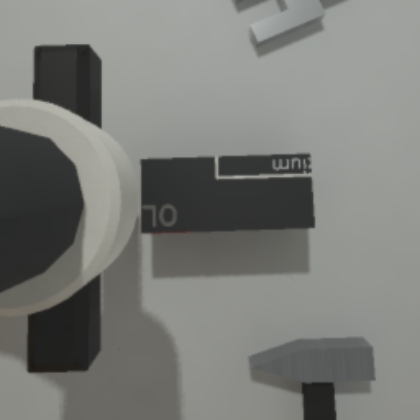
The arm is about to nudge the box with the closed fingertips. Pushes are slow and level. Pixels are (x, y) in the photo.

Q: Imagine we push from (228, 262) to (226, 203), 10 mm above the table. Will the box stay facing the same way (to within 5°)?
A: Yes.
